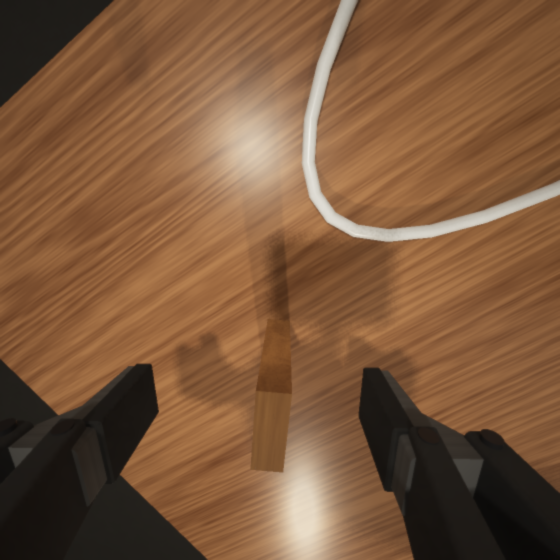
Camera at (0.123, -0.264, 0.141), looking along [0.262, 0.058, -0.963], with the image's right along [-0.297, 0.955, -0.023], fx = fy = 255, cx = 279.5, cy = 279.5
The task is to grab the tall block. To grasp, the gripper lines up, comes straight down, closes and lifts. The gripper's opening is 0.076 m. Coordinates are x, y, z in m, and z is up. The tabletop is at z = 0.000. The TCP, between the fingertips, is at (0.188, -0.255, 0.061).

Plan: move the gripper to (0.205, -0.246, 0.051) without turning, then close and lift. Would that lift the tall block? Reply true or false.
true

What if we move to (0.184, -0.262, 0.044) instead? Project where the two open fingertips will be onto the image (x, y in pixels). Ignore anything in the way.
(161, 348) and (337, 351)

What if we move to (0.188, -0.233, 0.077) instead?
(198, 441) and (440, 447)

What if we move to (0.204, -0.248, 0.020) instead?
(199, 363) and (338, 365)
